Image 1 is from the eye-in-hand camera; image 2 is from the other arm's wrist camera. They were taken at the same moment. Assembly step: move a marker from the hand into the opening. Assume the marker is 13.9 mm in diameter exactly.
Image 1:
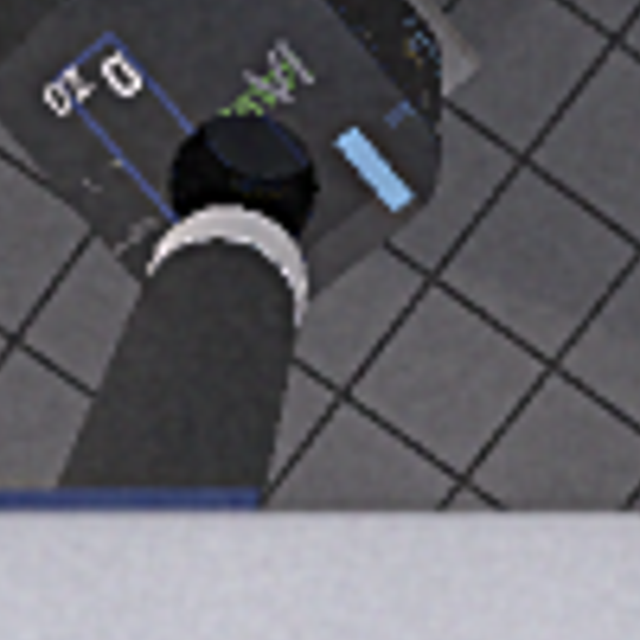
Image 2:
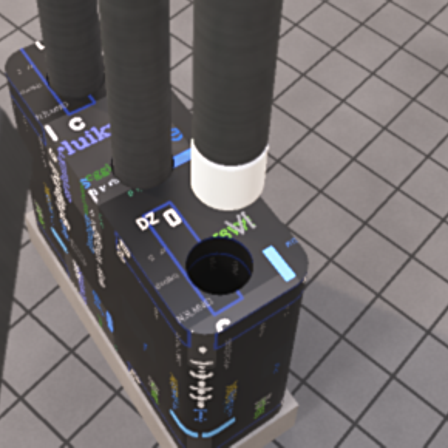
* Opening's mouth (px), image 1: [243, 186]
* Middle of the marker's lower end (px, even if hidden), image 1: [228, 281]
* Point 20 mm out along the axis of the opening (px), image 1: [229, 225]
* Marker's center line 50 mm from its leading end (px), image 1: [182, 427]
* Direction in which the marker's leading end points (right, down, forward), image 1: [0.00, -0.36, 0.93]
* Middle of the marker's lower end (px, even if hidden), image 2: [227, 182]
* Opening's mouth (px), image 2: [219, 264]
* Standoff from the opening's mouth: 34 mm
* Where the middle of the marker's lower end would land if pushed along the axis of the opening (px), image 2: [222, 274]
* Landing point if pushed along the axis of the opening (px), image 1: [251, 208]
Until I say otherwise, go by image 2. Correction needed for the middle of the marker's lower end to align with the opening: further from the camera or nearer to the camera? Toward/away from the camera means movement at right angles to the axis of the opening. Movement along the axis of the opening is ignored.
Further
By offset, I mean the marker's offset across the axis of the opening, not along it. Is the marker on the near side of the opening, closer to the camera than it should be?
Yes
